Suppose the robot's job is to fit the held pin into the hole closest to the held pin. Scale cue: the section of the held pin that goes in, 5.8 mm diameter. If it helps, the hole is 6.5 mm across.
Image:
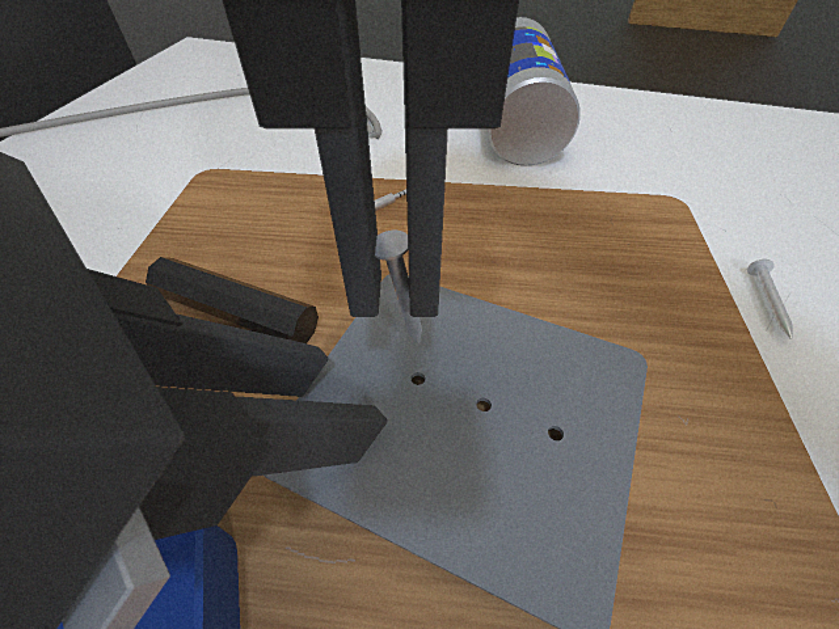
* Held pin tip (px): (418, 342)
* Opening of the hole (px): (418, 378)
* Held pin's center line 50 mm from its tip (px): (392, 252)
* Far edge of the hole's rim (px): (418, 372)
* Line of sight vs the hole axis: 31°
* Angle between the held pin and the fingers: 9°
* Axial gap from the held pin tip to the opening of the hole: 22.8 mm
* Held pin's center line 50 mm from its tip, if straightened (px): (418, 250)

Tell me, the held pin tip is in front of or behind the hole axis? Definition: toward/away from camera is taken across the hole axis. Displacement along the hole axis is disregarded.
Behind

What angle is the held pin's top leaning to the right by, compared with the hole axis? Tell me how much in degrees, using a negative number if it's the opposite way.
-9

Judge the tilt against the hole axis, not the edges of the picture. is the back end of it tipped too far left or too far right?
left
